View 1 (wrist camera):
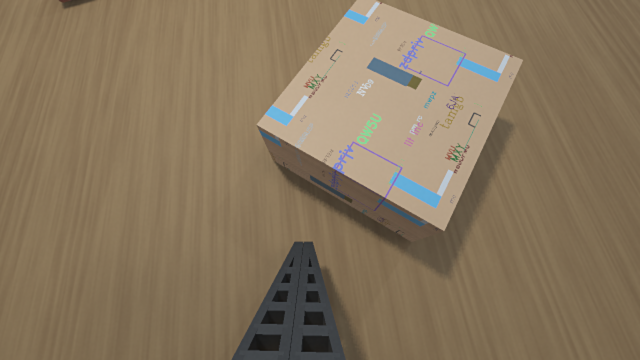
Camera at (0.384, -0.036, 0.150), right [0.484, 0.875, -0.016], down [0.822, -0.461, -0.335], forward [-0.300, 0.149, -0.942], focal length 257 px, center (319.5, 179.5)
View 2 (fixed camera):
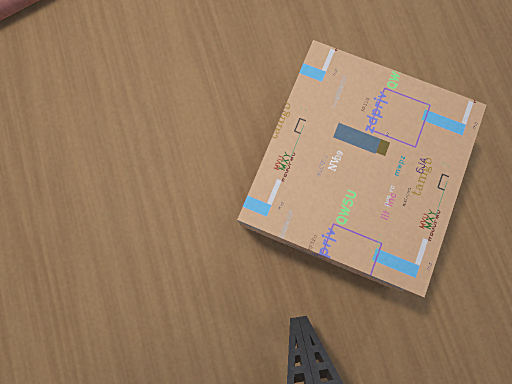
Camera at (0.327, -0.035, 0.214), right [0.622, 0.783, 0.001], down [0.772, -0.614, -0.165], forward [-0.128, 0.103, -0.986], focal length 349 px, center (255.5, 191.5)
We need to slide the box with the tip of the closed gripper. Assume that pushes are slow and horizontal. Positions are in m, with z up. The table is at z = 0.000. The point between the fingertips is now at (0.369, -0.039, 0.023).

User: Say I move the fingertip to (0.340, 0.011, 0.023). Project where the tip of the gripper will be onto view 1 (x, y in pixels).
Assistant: (361, 151)

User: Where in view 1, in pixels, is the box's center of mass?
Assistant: (385, 115)

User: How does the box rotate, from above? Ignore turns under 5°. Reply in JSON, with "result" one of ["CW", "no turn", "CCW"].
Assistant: {"result": "no turn"}
